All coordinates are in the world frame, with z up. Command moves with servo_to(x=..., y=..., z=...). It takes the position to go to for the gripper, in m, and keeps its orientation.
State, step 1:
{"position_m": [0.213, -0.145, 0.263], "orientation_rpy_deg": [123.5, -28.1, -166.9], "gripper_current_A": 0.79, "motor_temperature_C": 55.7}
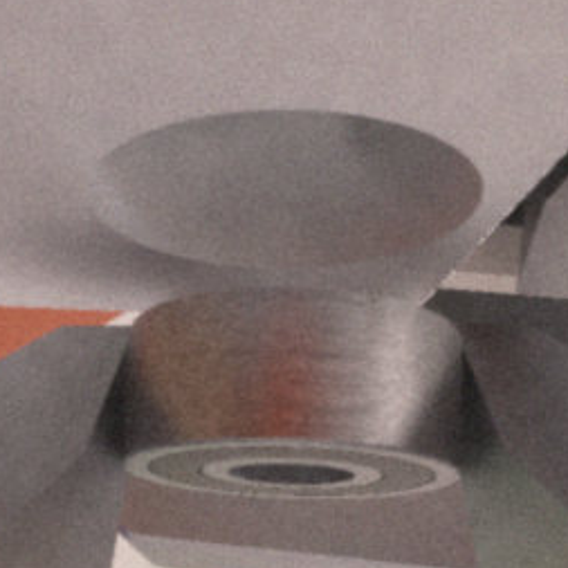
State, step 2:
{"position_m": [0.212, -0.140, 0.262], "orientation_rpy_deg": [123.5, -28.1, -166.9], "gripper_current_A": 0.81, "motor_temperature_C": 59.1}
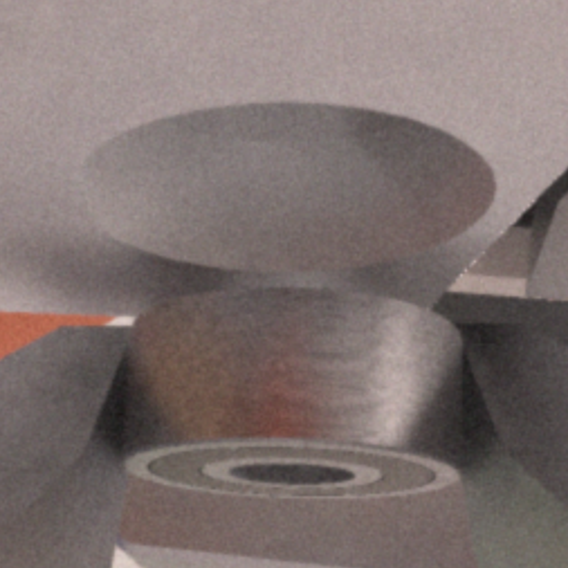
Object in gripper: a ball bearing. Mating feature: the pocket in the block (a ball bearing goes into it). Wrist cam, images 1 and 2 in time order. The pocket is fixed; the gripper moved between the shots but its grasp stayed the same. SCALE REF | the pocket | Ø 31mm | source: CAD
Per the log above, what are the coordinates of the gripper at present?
[0.212, -0.140, 0.262]

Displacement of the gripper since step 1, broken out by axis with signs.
[-0.001, 0.005, -0.001]

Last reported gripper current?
0.81 A
